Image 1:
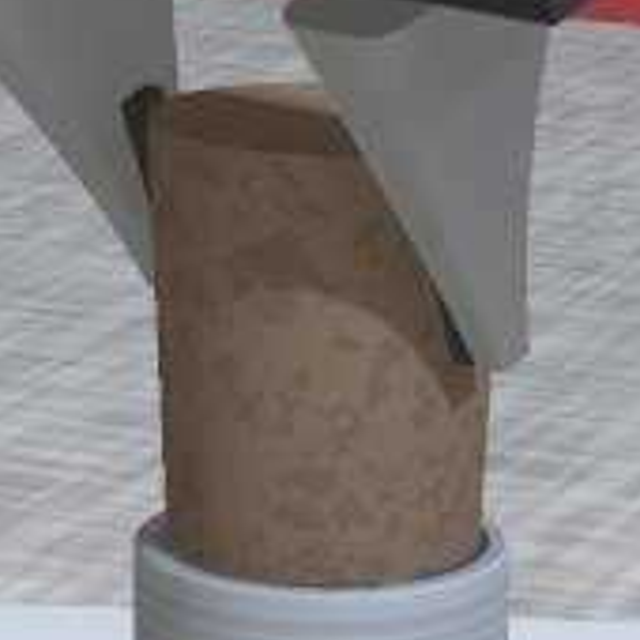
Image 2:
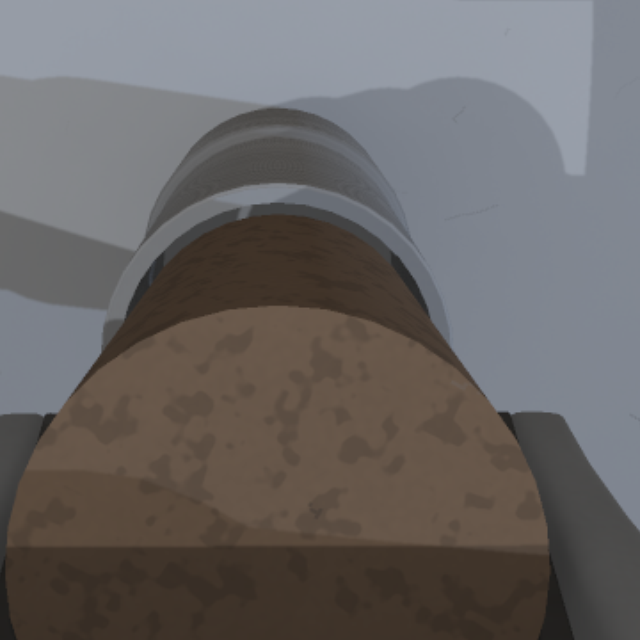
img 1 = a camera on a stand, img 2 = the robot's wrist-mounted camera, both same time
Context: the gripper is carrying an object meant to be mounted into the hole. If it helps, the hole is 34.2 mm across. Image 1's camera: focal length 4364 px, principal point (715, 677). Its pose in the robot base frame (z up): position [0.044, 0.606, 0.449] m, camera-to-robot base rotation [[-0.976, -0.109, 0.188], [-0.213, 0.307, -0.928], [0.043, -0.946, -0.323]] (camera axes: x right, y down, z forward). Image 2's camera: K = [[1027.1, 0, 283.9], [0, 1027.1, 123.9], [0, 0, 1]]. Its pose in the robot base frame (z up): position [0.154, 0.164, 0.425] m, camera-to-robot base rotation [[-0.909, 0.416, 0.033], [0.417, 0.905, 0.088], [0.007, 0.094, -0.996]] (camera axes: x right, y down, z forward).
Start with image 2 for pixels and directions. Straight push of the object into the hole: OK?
Yes. It's lined up and straight, so guide it straight in.

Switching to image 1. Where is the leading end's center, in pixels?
(323, 535)

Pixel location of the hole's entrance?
(323, 537)

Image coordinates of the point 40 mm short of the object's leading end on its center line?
(328, 150)

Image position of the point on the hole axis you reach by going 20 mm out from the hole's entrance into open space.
(325, 347)

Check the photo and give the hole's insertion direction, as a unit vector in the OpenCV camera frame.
[-0.04, 0.95, 0.32]

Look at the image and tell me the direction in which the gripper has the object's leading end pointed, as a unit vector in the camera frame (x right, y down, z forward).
[-0.04, 0.95, 0.32]

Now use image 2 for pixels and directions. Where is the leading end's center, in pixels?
(278, 360)

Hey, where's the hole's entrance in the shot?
(277, 359)

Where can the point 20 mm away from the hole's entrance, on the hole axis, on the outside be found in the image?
(277, 431)

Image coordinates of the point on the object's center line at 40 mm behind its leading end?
(277, 546)

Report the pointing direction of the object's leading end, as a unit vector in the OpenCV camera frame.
[0.00, -0.09, 1.00]

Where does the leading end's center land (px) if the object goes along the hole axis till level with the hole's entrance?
(278, 359)

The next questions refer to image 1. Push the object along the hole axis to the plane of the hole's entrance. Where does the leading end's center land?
(323, 537)
